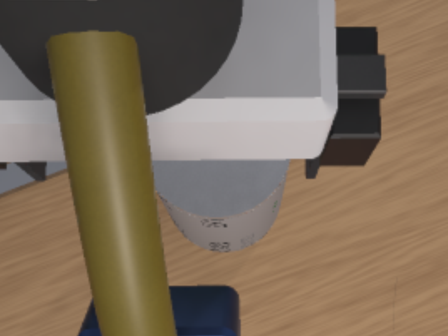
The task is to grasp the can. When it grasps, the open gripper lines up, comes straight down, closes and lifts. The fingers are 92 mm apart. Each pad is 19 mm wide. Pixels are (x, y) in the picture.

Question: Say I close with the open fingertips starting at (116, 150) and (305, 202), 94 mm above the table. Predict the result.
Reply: It's held firmly, and lifts cleanly.
